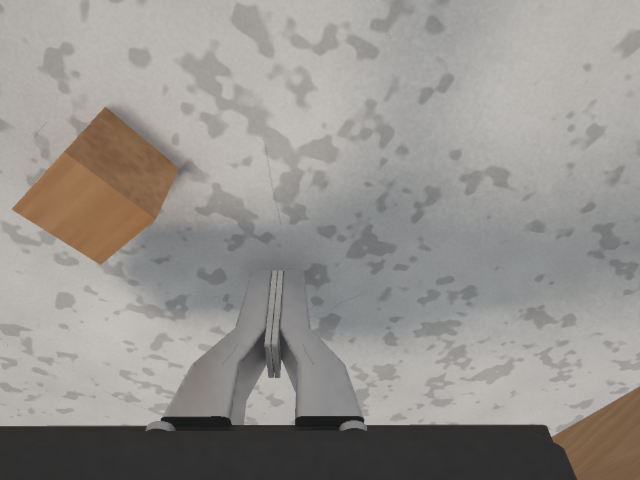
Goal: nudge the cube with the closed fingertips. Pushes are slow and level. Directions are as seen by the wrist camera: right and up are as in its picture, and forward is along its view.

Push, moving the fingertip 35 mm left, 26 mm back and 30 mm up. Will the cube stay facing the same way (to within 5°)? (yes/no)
no

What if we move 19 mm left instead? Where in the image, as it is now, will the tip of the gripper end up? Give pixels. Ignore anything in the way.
(213, 287)

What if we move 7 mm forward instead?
(281, 284)

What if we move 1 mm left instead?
(275, 287)

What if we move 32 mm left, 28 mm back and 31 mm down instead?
(122, 444)

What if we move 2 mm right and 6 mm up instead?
(287, 267)
